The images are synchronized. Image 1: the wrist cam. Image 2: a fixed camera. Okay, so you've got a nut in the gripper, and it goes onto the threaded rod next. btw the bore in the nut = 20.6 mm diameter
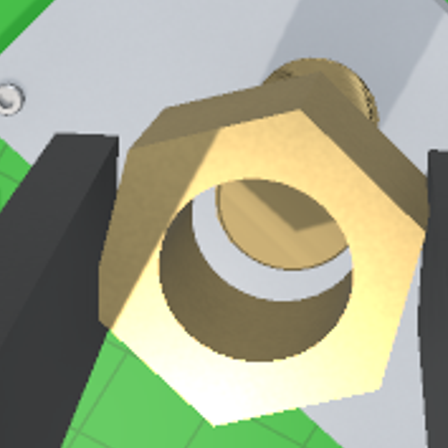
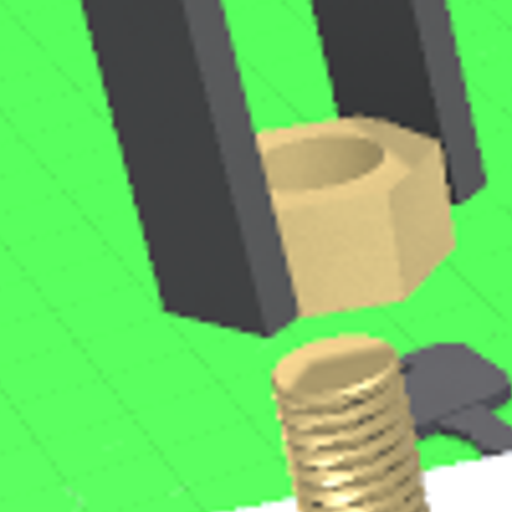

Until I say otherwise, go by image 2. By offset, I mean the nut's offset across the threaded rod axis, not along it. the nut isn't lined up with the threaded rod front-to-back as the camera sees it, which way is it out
forward, toward the camera

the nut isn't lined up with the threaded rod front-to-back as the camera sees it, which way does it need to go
back, away from the camera
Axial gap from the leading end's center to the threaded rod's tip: 16 mm
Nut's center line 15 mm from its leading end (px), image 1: (259, 265)
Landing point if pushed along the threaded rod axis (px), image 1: (292, 174)
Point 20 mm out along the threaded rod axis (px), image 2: (308, 243)

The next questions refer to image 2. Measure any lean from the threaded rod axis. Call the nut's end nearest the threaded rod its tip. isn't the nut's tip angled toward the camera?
yes

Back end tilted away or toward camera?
away
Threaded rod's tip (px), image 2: (333, 364)
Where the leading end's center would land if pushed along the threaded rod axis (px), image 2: (351, 368)

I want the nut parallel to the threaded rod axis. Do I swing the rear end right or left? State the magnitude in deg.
Left, 2 deg
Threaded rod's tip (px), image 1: (291, 202)
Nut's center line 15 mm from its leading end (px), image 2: (316, 175)
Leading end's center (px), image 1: (280, 218)
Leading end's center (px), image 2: (331, 270)
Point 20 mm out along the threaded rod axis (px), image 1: (275, 259)
